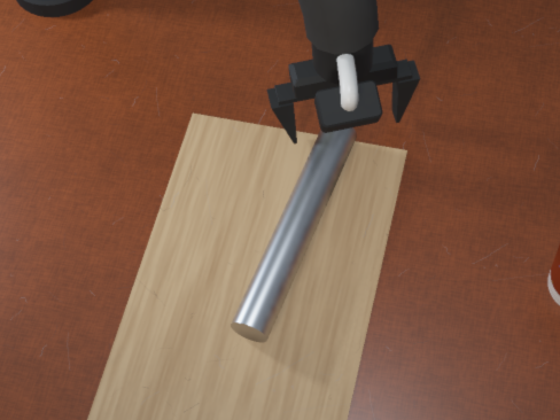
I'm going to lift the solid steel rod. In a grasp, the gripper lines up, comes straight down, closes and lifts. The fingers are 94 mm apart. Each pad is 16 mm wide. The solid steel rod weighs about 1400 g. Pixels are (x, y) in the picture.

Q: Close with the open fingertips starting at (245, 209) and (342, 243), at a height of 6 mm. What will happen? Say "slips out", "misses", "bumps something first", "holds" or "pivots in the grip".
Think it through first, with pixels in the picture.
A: Way in: clear.
The fingers overlap it by 27 mm from their tips.
Width at the pads: 32 mm
Once gripped, the pads press on it head-on.
Weight: about 1400 g
Center of mass: (296, 226), 4 mm horizontally from the middle of where it's gripped
The pads can hold that.
Answer: holds
